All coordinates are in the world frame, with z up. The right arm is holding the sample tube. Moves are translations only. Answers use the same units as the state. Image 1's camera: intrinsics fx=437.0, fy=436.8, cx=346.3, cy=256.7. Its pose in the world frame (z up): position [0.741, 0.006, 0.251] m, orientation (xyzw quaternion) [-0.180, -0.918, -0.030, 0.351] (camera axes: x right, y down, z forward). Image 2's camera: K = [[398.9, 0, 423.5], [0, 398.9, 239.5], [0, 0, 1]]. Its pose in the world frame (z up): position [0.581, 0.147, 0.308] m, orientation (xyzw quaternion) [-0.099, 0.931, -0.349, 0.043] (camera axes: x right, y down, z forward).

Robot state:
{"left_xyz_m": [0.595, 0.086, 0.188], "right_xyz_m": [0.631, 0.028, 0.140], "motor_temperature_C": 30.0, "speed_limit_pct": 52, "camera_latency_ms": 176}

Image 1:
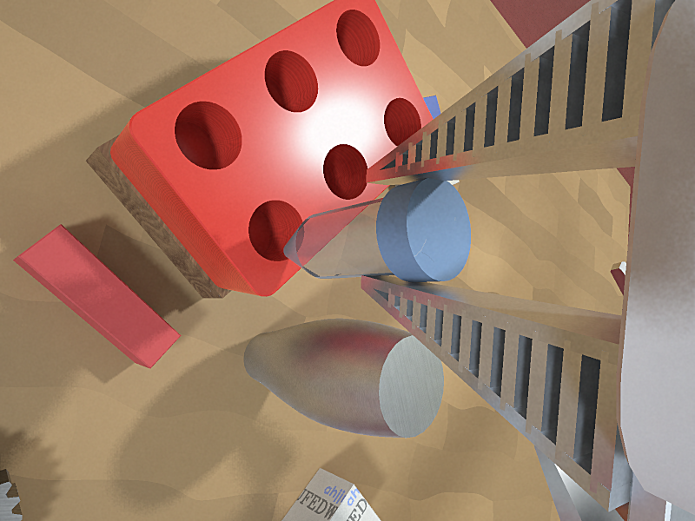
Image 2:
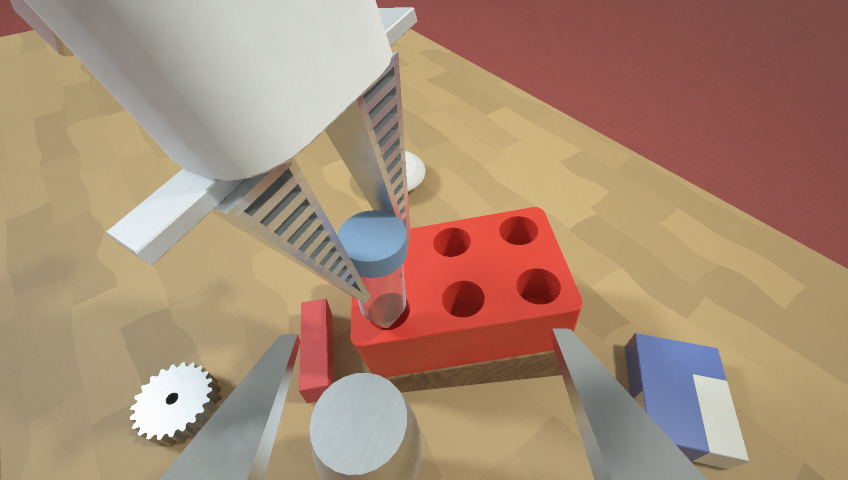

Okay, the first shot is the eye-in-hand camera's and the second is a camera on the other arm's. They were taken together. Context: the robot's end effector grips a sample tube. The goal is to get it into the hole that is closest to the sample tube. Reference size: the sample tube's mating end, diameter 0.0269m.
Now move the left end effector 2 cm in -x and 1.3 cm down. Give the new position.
[0.575, 0.086, 0.175]
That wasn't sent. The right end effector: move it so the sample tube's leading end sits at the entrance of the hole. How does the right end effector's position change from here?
[0.001, -0.010, -0.002]
